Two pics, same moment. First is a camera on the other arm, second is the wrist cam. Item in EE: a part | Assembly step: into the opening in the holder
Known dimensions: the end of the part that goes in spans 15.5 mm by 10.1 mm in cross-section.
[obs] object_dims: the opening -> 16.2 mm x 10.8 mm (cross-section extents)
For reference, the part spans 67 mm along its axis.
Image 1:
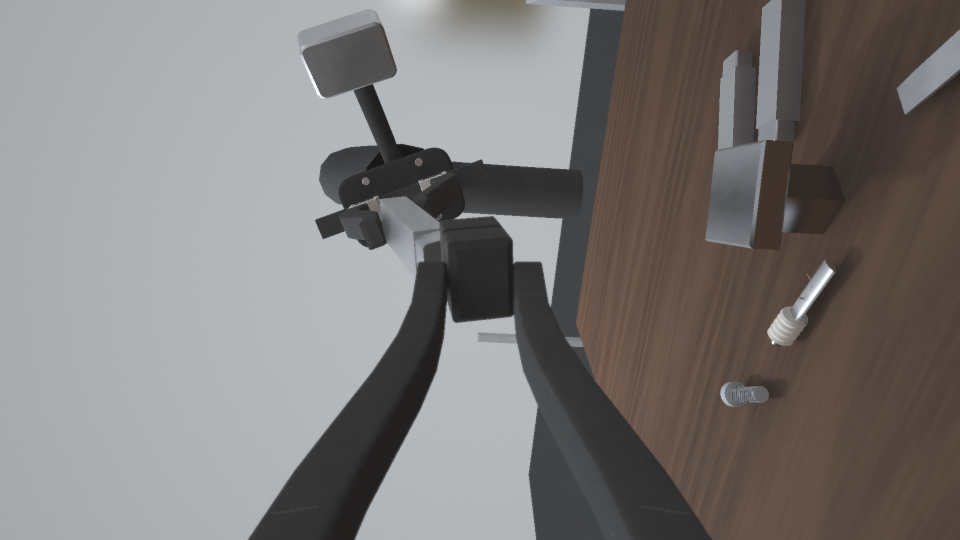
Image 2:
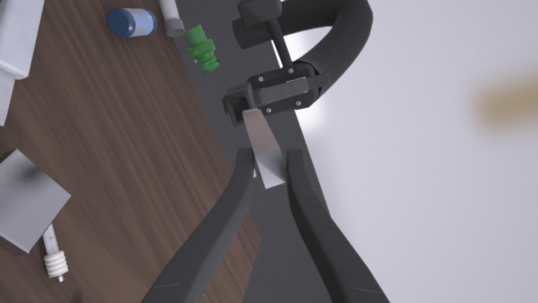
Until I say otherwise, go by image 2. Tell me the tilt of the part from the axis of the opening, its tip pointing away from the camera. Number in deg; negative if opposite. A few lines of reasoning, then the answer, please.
Tip at (253, 119)
50 mm back along its center line: (266, 152)
If it were straight, that would be at (246, 157)
The difference has a component of 7.8 px closer to the camera
At about 1.88 px/mm, that's 7.8 / 1.88 = 4.1 mm
Its rear end leans asin(4.1 / 50) = 5° that way, so its tip points farther from the camera
Final answer: 5
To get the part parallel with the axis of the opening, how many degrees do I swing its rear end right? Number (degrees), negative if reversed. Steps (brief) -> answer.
Tip at (253, 119)
50 mm back along its center line: (266, 152)
If it were straight, that would be at (246, 157)
The difference has a component of 17.7 px right
At about 2.11 px/mm, that's 17.7 / 2.11 = 8.4 mm
Its rear end leans asin(8.4 / 50) = 10° that way, so its tip points left
Final answer: -10
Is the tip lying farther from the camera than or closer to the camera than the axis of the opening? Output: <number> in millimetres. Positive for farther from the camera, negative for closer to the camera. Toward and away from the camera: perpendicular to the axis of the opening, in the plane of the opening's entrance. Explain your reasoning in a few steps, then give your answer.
Image 2: tip at (253, 119), opening at (240, 109)
Image 1: tip at (439, 262), opening at (469, 254)
Let g be the gap along the axis, d the offset away from image 2's camera, and s the offset to the right in image 2
s ≈ 9.6 mm
In image 2 it looks 3.9 mm out along the axis: 0.33 g + 0.94 d - 0.07 s = 3.9
In image 1 it looks 1.7 mm out along the axis: 0.33 g - 0.94 d - 0.12 s = 1.7
Solving: g = 11.2 mm, d = 0.9 mm
Final answer: 0.9
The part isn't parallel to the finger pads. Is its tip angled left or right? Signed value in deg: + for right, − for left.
-11
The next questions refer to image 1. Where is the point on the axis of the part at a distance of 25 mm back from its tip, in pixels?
(419, 242)
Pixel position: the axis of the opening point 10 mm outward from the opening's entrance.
(464, 244)
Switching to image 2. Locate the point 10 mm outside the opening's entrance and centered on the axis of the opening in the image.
(238, 114)
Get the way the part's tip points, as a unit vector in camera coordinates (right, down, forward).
[-0.17, -0.40, 0.90]
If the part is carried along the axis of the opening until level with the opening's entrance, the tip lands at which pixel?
(254, 113)
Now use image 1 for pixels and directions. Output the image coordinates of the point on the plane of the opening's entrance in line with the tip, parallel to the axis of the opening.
(443, 274)
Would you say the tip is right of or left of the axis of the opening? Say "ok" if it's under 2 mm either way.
Left
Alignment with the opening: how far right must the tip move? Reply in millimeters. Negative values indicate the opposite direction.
9.2
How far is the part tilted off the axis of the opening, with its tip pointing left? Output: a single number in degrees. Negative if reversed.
-10
